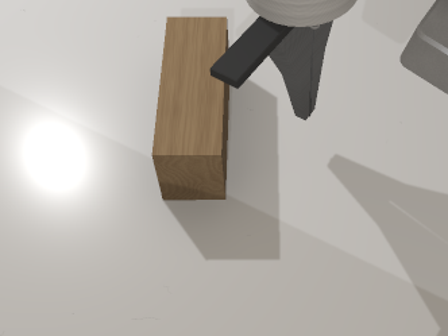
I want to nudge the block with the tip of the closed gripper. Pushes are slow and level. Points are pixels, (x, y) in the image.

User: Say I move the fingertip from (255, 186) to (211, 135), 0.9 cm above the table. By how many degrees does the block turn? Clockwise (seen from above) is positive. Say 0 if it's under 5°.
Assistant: 24
